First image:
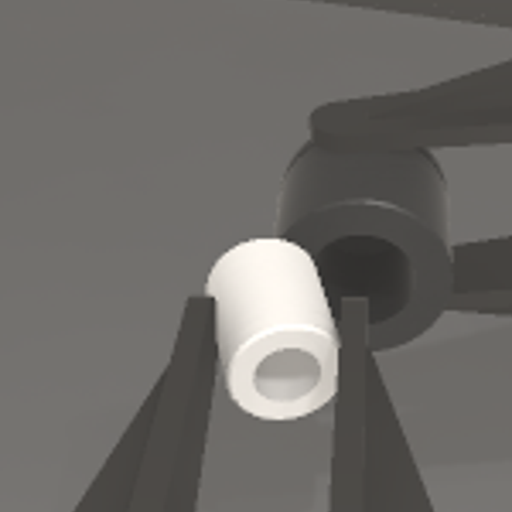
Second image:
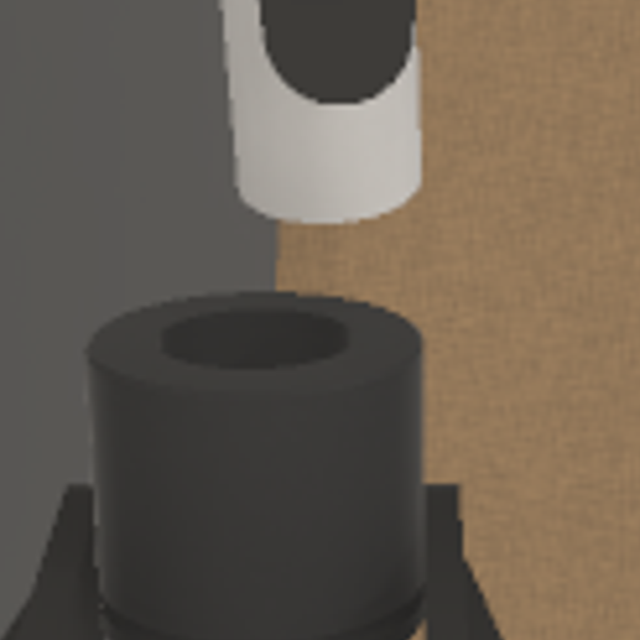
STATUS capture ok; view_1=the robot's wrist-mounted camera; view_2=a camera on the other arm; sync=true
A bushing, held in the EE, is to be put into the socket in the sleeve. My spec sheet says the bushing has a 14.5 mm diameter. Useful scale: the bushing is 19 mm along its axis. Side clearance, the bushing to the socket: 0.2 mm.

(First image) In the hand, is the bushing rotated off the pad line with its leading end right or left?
left
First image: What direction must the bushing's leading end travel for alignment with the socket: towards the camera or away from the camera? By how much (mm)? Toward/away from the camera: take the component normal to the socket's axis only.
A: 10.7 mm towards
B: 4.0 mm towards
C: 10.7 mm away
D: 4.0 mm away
D
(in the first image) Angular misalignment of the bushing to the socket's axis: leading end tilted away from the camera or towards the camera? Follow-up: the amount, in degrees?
0 degrees
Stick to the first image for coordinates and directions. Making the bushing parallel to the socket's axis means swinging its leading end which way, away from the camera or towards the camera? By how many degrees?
0 degrees
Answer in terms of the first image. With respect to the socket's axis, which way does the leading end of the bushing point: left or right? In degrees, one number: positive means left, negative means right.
14
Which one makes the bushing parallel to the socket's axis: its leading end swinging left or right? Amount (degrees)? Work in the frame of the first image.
right, 14 degrees
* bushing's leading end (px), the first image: (262, 285)
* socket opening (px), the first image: (361, 280)
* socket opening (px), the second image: (255, 337)
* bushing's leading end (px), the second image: (329, 180)
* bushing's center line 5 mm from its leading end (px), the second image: (326, 121)
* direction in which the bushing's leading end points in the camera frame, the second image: [0.03, 0.82, 0.57]
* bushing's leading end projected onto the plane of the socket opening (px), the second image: (331, 290)
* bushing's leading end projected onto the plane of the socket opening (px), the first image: (267, 248)
